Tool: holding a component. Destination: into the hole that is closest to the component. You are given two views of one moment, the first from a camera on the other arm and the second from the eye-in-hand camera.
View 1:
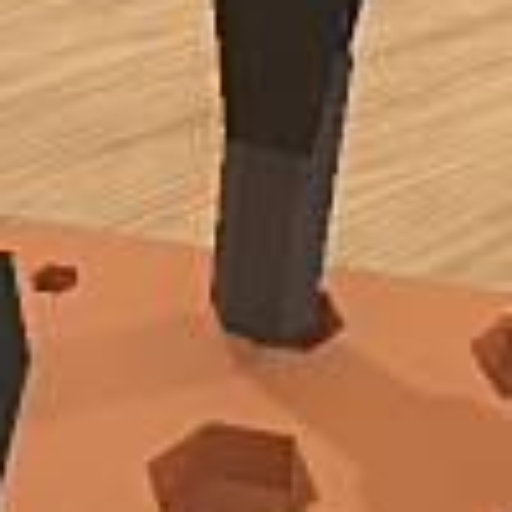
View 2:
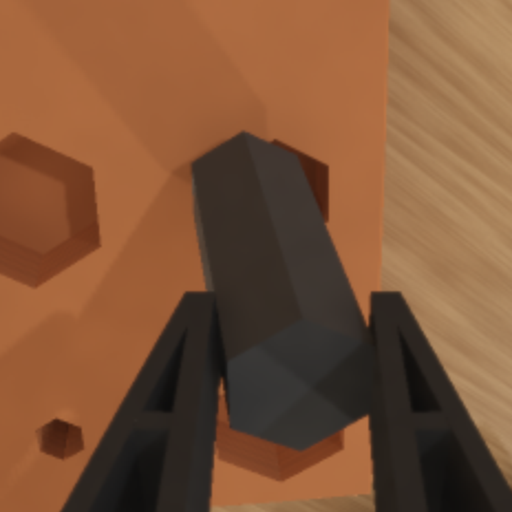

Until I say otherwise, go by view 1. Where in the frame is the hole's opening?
[291, 317]

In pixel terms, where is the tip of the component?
[261, 310]

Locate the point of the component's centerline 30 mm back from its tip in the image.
[276, 185]

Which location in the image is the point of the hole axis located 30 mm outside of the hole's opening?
[294, 198]

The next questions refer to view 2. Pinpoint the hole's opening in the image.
[276, 196]

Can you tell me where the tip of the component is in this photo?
[244, 186]

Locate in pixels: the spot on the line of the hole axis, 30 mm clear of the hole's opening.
[295, 267]

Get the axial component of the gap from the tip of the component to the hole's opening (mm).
6 mm

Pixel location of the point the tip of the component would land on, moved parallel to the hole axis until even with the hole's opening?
[242, 174]

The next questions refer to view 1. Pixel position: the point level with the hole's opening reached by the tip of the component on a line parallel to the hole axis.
[261, 332]

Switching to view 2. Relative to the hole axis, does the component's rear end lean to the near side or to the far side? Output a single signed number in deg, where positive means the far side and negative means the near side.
+5

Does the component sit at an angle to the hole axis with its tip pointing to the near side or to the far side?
near side

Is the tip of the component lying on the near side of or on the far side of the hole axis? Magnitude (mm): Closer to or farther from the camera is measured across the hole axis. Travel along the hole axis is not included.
near side, 6 mm

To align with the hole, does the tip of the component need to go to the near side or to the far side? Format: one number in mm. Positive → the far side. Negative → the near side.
+6

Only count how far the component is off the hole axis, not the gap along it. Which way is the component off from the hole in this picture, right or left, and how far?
Left, 5 mm

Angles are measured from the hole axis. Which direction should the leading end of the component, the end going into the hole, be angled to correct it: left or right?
right

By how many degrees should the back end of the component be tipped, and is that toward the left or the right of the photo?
2°, toward the left.
